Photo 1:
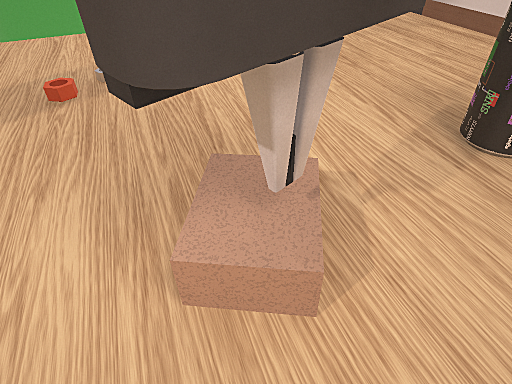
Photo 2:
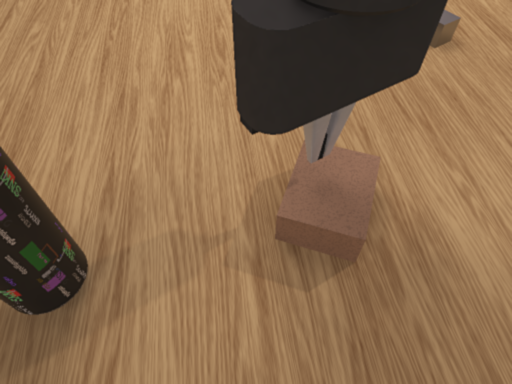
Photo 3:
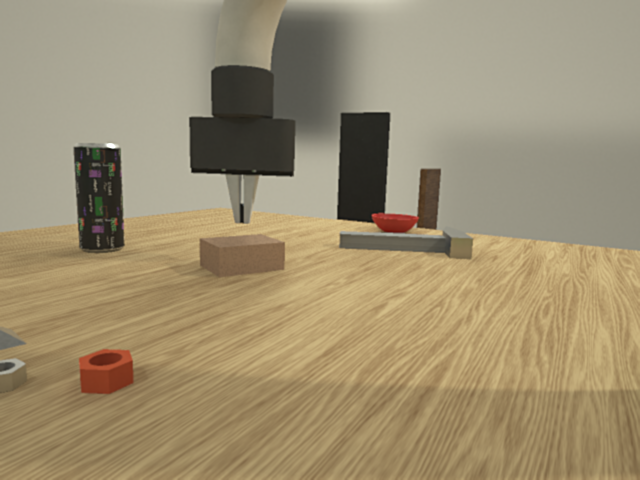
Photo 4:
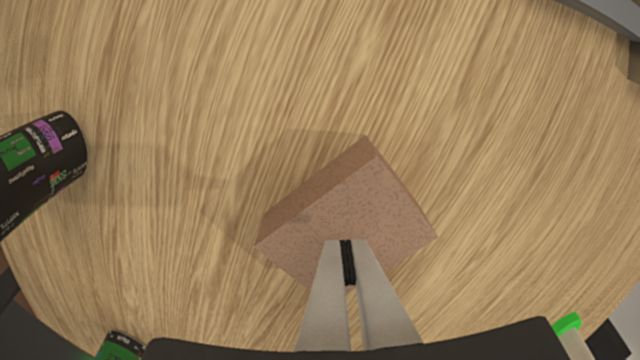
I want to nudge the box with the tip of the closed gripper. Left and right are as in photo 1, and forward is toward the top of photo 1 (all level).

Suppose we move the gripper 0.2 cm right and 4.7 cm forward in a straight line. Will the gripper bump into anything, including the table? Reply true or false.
false
